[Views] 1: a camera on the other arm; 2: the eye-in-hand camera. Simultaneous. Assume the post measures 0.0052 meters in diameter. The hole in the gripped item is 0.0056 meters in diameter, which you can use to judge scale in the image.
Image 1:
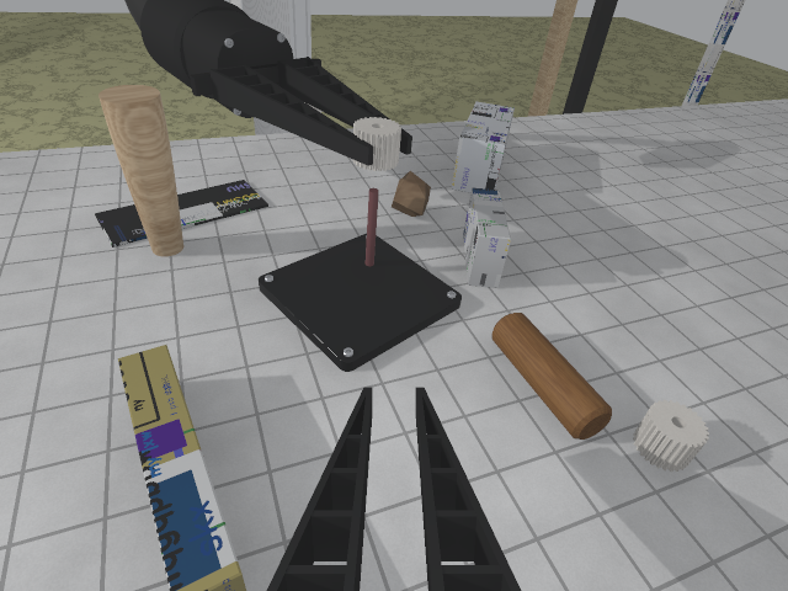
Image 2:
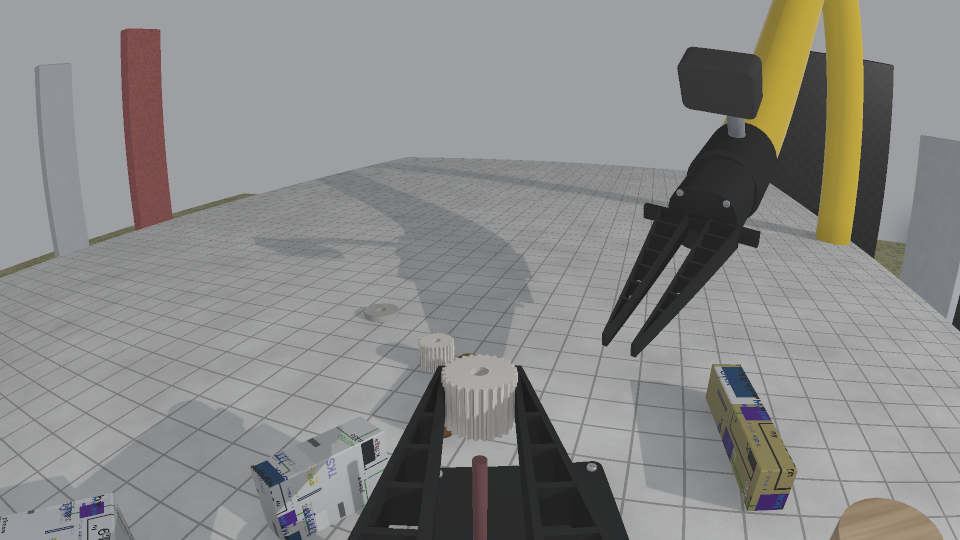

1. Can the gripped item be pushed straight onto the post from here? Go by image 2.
Yes. It's lined up and straight, so push it straight on.

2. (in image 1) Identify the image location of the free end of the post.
(373, 190)

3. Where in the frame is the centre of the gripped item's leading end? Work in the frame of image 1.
(375, 160)

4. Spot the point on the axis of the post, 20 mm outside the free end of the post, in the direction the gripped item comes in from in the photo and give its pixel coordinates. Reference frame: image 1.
(376, 154)

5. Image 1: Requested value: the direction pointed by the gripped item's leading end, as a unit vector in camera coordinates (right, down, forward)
[-0.08, 0.77, 0.63]

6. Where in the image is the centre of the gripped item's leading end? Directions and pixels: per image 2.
(479, 420)

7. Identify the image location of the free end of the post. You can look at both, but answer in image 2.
(479, 459)

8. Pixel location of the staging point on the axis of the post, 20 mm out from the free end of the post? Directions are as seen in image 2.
(479, 410)

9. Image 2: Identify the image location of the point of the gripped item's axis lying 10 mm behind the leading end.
(479, 393)

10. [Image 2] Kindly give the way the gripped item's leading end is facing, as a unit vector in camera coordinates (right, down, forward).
[0.00, 0.95, 0.31]

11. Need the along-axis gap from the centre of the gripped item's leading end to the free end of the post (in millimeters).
16.3

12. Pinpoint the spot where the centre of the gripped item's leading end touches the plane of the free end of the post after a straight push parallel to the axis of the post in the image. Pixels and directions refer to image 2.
(479, 460)

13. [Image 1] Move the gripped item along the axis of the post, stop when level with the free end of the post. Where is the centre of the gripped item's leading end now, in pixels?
(373, 190)
